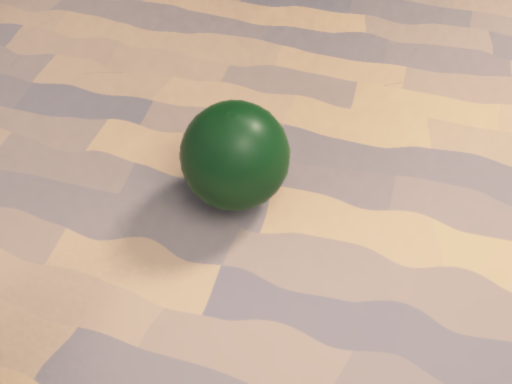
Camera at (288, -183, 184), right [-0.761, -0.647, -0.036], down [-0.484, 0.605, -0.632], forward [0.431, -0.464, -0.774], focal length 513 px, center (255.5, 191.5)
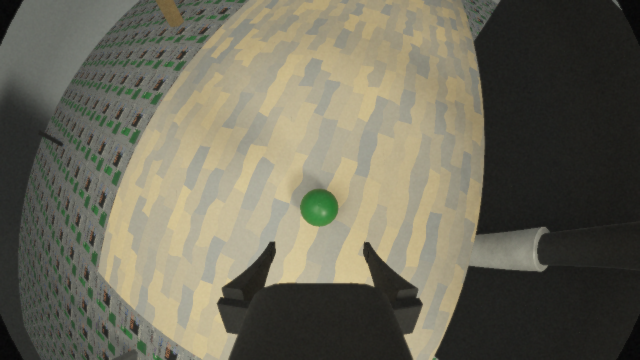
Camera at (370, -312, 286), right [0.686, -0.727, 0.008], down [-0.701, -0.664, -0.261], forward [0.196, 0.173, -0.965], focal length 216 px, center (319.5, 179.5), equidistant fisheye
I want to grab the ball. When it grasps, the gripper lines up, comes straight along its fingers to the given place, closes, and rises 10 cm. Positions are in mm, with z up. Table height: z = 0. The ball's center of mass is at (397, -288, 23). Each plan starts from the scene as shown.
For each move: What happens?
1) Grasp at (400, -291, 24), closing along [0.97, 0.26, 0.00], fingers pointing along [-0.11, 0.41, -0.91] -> It's held firmly, and lifts cleanly.
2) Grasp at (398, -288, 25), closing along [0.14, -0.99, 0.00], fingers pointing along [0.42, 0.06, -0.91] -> It's held firmly, and lifts cleanly.
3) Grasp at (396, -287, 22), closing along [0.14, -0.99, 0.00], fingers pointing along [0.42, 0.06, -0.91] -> It's held firmly, and lifts cleanly.
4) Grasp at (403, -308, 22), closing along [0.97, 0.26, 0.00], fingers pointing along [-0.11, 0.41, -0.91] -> A finger catches its edge, and pushes it aside.
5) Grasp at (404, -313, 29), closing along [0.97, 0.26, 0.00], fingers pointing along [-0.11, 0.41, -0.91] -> It slips out as the fingers close.
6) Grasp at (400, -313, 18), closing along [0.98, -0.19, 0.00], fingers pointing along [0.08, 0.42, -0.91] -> It slips out as the fingers close.
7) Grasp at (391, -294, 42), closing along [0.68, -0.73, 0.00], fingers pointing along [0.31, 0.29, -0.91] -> It slips out of the fingers as they lift.
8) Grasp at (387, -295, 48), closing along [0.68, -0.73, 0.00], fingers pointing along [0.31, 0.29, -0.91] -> The fingers miss it, and close on air.
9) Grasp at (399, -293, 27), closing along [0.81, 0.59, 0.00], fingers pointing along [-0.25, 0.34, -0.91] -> It's held firmly, and lifts cleanly.
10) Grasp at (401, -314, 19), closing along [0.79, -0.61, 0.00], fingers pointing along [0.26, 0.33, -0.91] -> A finger hits the ball on the way in.
